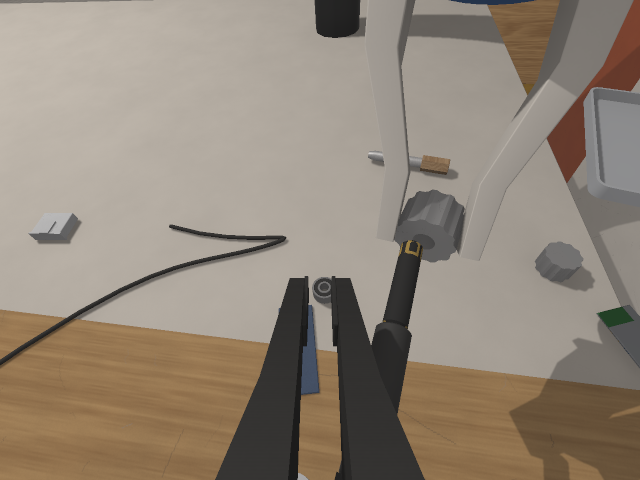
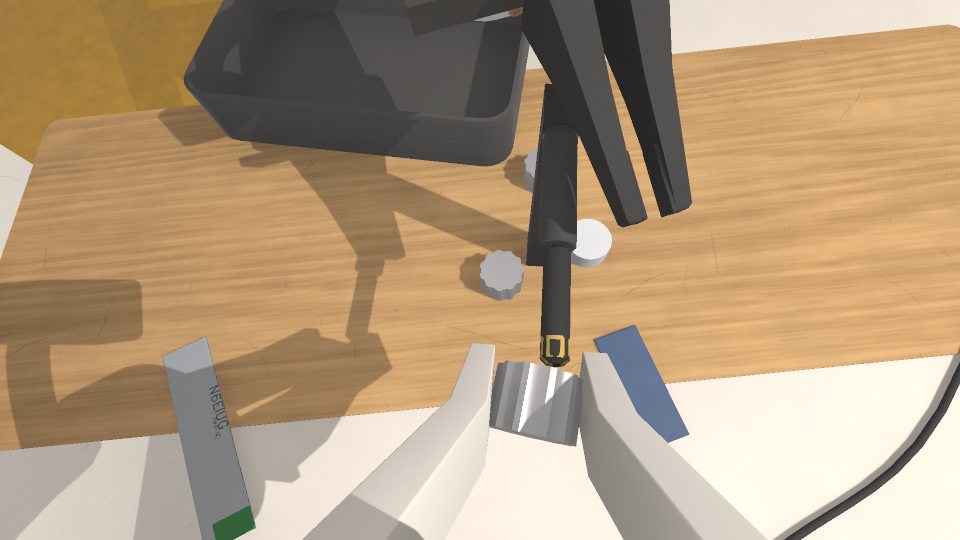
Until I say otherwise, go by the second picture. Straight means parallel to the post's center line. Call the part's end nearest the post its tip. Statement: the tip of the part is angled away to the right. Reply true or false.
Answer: true
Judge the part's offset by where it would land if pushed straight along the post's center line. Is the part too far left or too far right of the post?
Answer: left
